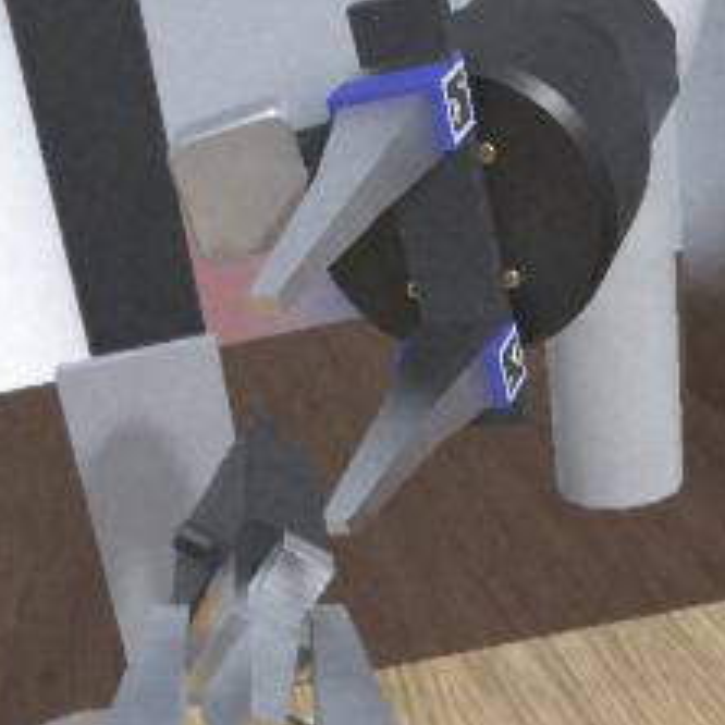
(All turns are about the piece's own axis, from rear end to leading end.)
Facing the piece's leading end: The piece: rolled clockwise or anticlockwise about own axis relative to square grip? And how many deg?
30 degrees anticlockwise
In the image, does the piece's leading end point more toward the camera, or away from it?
away
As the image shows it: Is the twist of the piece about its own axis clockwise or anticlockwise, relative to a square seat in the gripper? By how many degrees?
30 degrees clockwise
